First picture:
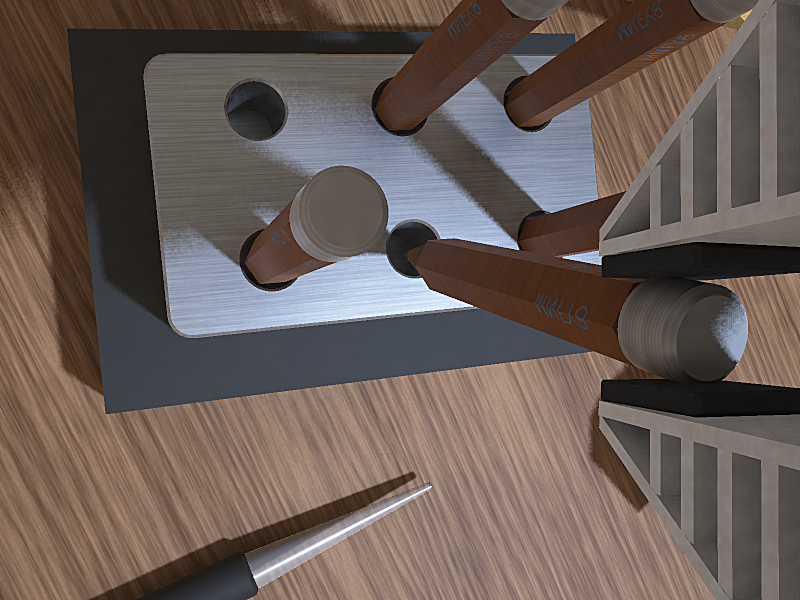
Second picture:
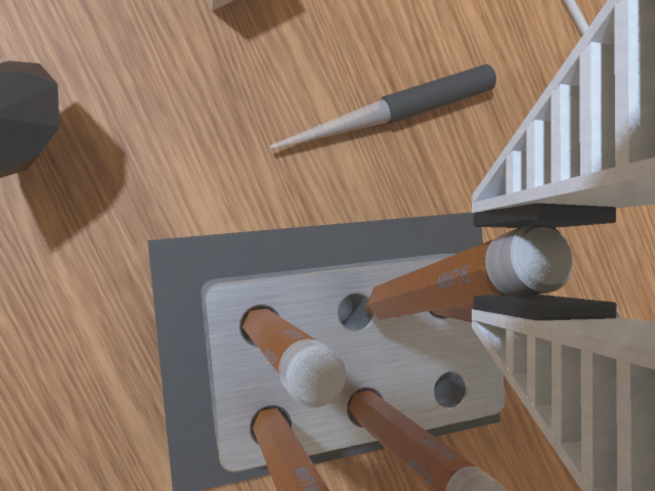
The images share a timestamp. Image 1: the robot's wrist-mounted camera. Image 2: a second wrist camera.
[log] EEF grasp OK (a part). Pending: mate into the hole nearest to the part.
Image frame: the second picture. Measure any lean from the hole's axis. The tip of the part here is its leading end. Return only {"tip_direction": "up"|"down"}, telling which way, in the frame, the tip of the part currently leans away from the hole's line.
{"tip_direction": "down"}
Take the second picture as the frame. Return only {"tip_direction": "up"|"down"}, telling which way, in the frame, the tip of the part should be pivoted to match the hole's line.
{"tip_direction": "up"}
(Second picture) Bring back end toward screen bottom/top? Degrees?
Toward screen bottom, 9°
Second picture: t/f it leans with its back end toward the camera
true
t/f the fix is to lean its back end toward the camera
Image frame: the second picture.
false
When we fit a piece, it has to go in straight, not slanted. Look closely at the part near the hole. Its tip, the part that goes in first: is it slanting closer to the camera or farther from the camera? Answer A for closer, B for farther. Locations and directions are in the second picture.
B
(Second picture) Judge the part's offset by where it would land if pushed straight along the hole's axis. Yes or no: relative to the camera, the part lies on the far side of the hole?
Yes
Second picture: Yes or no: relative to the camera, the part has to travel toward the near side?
Yes
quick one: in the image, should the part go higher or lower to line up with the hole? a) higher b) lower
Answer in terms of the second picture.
b
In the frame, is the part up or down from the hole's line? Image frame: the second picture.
It's up from the line in the frame.
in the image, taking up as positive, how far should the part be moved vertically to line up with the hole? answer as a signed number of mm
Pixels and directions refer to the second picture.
-1.9 mm
